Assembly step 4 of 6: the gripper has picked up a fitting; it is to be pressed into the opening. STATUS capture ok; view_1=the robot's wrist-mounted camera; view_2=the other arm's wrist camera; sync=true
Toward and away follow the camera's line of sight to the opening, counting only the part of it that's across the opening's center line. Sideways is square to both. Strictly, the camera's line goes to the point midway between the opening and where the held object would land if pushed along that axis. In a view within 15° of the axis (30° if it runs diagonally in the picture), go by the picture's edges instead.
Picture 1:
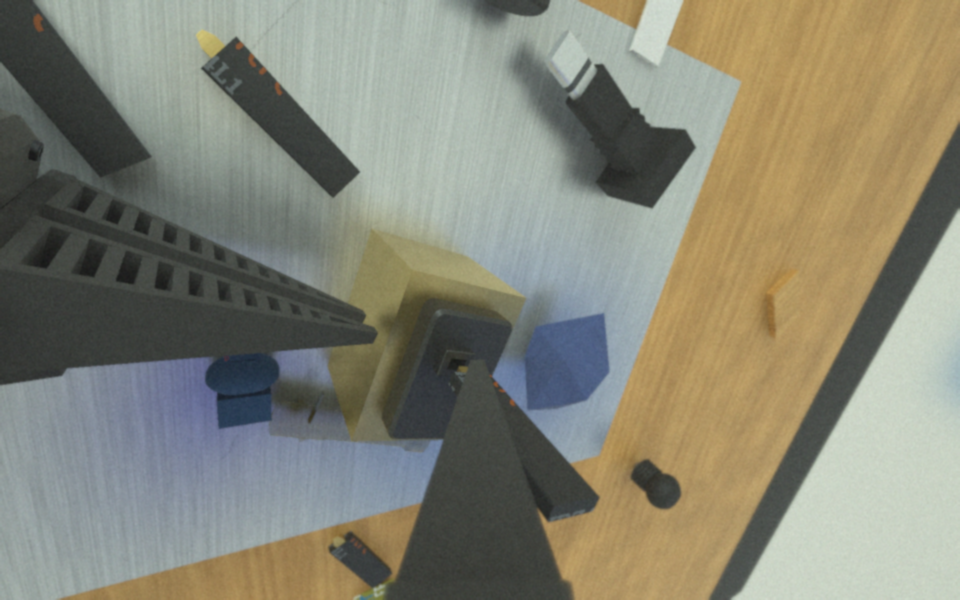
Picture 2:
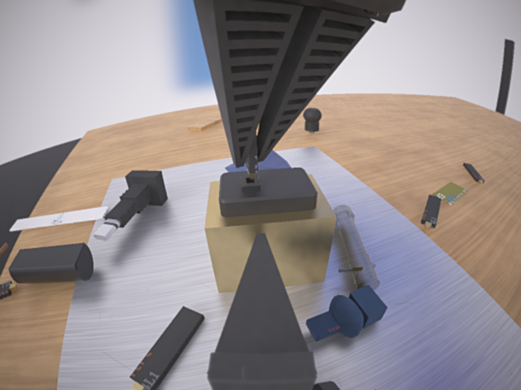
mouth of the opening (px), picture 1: (456, 364)
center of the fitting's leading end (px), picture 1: (461, 368)
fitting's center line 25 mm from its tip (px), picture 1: (496, 412)
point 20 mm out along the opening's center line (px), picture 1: (484, 398)
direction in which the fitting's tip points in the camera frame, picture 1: [-0.46, -0.40, 0.79]
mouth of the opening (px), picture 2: (250, 180)
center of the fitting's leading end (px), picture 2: (251, 177)
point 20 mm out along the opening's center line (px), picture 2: (248, 145)
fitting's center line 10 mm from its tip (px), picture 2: (251, 161)
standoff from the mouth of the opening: 0.1 mm
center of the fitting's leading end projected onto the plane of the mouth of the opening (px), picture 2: (251, 178)
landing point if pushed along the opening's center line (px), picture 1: (460, 368)
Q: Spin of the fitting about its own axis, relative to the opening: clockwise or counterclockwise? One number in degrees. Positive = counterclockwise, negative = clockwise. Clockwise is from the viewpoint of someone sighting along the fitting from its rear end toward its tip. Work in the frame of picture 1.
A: 5
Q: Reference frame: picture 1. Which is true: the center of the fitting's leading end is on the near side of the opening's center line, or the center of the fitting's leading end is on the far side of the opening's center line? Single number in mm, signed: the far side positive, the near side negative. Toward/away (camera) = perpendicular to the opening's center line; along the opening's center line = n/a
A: 2.4
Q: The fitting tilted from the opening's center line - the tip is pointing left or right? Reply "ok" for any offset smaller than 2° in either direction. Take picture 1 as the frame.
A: ok
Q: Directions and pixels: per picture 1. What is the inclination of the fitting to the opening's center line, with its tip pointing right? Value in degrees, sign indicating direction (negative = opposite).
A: 0
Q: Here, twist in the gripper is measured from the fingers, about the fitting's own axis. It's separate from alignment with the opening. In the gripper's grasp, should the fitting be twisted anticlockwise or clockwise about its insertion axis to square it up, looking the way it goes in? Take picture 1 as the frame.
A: Anticlockwise
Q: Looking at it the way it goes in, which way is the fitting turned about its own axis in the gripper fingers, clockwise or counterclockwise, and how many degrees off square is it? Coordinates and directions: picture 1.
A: 20° clockwise
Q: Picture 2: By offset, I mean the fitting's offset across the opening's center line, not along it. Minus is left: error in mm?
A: 1.0 mm
